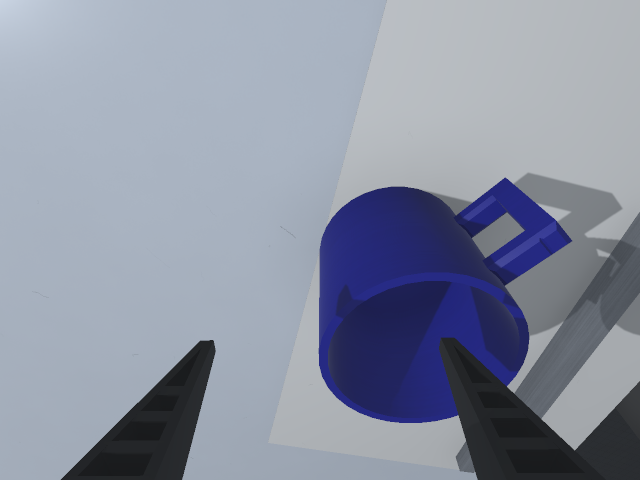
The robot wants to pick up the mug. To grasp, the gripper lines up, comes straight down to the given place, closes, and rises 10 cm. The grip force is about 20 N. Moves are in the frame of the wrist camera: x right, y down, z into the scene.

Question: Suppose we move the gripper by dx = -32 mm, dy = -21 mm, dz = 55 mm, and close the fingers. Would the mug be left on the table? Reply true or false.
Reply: true
